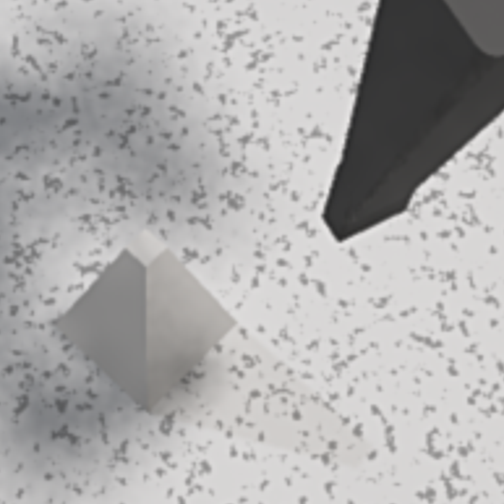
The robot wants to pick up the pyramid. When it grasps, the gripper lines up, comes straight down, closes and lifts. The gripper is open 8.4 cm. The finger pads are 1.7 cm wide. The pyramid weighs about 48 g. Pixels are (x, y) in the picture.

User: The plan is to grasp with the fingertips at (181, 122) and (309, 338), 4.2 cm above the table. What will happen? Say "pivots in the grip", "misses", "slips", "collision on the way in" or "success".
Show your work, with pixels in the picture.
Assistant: Way in: clear.
Between the pads: nothing. They close 1.3 cm to the side of it.
Answer: misses
